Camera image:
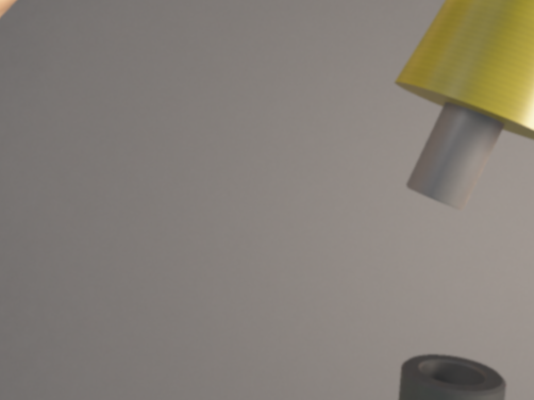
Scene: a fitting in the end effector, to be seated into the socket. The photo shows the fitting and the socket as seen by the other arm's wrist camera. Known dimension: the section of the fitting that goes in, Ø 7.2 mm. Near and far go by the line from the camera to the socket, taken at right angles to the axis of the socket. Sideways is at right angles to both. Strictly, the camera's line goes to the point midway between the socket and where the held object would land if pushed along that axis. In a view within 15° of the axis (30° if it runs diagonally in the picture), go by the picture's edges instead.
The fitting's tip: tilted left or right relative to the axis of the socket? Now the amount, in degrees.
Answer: left, 20°

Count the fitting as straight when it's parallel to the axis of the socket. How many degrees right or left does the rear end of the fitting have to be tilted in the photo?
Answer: 20° left.

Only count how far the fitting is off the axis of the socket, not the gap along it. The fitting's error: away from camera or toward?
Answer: Away from the camera.

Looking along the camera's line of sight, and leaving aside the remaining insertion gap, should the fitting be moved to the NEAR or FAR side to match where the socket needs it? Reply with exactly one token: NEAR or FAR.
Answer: NEAR

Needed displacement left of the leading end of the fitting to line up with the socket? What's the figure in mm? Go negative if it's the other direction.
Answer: -4

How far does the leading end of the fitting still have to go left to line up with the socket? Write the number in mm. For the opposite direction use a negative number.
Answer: -4
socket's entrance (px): (452, 371)
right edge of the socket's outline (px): (485, 377)
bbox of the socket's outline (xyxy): [420, 360, 485, 384]
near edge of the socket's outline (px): (452, 383)
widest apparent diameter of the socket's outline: 65 px
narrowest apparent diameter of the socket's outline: 22 px
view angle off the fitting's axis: 88°
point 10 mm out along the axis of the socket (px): (459, 294)
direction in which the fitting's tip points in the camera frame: [-0.37, 0.91, 0.17]
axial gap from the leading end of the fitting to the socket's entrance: 21 mm
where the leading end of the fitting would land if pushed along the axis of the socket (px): (419, 364)
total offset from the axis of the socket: 4 mm
